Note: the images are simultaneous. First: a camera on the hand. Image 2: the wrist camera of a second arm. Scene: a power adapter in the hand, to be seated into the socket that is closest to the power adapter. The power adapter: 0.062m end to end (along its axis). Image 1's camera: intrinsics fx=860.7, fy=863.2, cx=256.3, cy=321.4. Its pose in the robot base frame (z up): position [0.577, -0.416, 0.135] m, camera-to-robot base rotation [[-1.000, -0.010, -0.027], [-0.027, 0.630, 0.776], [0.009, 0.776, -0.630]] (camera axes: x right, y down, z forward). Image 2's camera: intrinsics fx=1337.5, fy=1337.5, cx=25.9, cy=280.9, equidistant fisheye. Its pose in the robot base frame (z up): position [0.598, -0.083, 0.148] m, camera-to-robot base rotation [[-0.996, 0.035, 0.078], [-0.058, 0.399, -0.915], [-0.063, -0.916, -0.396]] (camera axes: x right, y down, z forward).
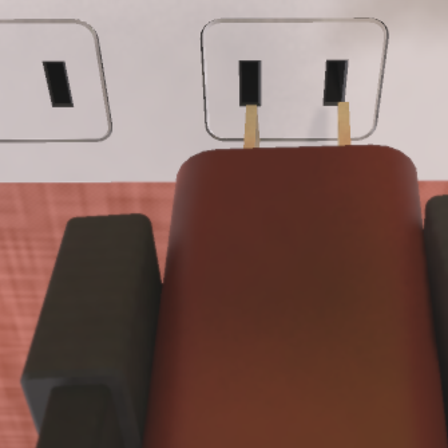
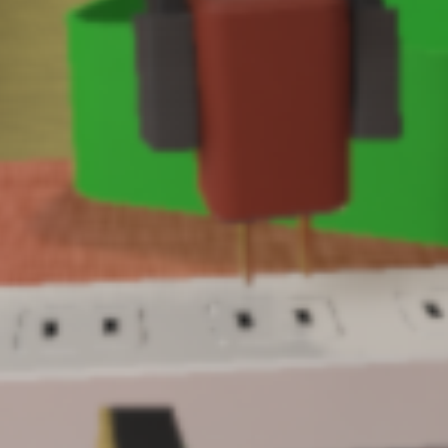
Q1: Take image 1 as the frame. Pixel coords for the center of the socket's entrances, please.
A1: (292, 83)
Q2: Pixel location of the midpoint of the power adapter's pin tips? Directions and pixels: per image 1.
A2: (298, 119)
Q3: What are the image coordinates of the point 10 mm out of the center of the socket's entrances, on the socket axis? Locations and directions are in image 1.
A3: (295, 126)
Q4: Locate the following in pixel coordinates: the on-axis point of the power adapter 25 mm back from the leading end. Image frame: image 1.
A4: (297, 252)
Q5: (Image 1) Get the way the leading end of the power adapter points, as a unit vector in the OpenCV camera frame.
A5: [0.03, -0.80, 0.60]
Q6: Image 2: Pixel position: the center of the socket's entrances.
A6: (274, 318)
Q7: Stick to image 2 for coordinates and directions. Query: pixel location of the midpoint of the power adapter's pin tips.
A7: (276, 276)
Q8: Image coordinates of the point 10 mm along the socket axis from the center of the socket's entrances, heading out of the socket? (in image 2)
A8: (275, 275)
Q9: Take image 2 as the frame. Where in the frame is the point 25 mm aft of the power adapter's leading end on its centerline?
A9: (272, 165)
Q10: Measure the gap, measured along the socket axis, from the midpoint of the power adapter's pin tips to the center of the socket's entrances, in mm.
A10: 9
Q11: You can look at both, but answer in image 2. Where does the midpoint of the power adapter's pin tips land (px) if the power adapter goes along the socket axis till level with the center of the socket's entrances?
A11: (275, 317)
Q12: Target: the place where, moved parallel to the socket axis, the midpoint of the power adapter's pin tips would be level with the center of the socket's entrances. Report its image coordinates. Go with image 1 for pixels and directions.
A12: (295, 79)
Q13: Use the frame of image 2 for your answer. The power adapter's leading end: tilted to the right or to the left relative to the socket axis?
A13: Right
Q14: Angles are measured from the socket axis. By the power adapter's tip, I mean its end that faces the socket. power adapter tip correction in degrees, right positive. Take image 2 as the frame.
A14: -2
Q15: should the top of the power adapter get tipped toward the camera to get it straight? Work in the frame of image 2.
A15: no
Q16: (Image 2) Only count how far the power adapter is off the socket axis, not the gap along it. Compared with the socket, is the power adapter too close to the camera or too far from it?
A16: Too far
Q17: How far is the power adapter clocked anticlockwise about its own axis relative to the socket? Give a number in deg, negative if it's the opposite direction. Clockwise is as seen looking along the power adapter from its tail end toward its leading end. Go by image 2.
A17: +4
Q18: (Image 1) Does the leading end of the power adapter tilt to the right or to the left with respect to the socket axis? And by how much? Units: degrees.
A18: 3 degrees right
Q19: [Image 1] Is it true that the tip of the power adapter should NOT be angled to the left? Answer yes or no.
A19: no
